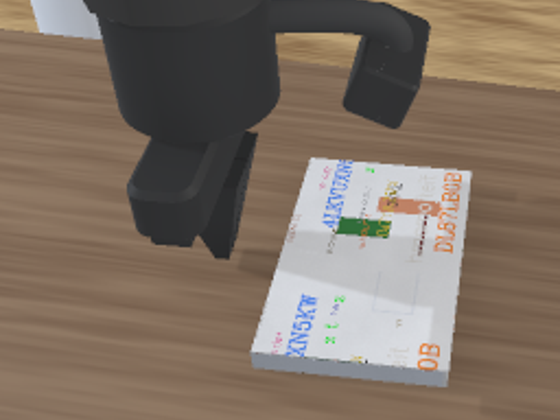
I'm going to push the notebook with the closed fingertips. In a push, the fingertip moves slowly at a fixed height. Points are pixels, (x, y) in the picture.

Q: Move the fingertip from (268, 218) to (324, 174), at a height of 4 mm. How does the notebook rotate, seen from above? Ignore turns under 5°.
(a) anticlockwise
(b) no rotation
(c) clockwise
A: c
